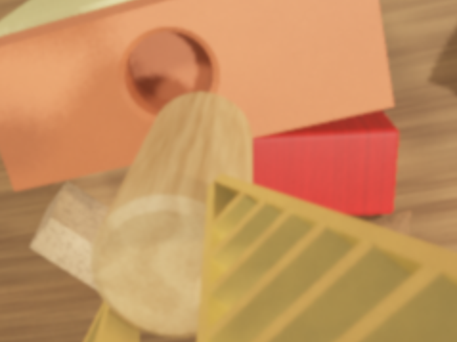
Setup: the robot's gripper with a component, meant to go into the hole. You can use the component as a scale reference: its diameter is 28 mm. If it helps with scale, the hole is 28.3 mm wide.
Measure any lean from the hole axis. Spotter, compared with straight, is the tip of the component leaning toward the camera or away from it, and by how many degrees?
Away from the camera, 3°

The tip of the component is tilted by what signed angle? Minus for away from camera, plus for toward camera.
-3°

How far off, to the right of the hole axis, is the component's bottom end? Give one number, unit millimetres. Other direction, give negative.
+10.8

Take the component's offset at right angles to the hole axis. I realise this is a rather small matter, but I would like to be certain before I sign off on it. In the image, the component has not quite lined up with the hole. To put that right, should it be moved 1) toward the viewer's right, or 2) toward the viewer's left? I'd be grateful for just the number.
2

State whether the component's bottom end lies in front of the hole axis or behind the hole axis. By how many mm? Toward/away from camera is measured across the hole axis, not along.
Behind, 9.3 mm

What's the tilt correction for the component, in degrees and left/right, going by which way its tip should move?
5° left

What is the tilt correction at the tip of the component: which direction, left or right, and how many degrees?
Left, 5°
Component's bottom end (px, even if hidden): x=201, y=139
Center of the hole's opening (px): x=168, y=77
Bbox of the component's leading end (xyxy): [159, 97, 245, 179]
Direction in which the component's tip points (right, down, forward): [0.21, -0.33, 0.92]
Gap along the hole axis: 29.3 mm
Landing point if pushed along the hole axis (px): x=200, y=107
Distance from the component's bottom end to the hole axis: 14.3 mm
